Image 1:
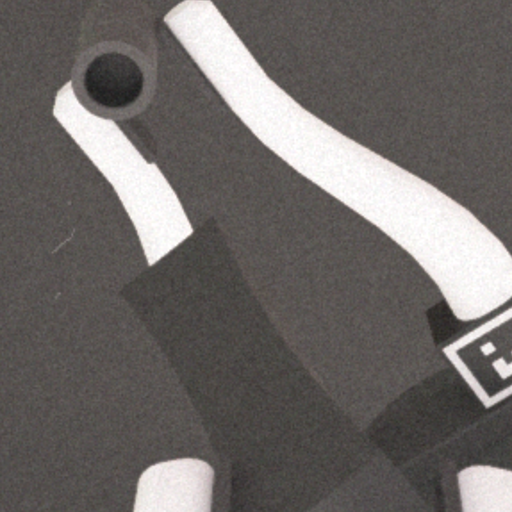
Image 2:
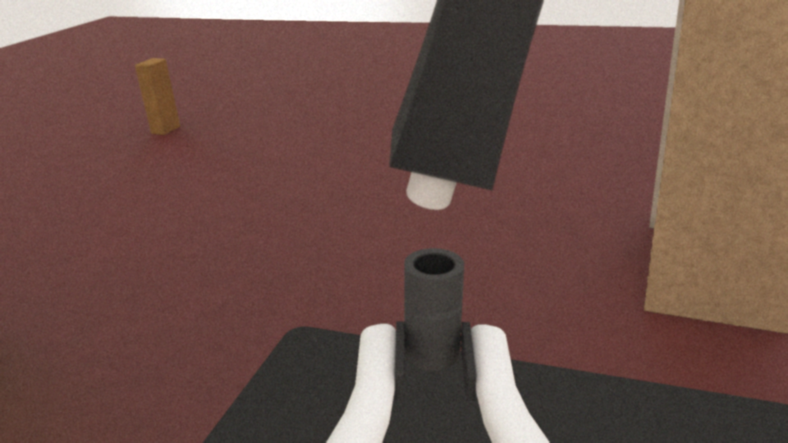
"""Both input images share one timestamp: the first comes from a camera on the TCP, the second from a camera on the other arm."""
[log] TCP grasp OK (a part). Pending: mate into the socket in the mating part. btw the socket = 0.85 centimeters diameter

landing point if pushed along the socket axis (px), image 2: (425, 324)
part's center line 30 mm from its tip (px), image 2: (481, 20)
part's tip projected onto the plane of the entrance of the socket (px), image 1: (186, 193)
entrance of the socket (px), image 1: (113, 81)
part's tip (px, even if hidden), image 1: (185, 270)
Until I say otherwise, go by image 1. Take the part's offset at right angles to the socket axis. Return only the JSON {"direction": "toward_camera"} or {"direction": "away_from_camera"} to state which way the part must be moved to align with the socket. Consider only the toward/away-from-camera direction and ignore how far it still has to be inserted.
{"direction": "toward_camera"}
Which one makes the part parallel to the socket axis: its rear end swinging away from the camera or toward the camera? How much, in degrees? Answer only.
away, 7°
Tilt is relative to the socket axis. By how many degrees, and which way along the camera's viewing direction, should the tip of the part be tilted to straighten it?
7° toward the camera
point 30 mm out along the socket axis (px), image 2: (437, 129)
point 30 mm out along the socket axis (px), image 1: (102, 161)
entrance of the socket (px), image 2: (434, 263)
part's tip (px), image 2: (427, 197)
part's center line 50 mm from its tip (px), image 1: (284, 434)
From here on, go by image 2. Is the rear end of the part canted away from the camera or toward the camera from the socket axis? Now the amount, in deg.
toward, 2°
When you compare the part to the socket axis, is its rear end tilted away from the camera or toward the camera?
toward
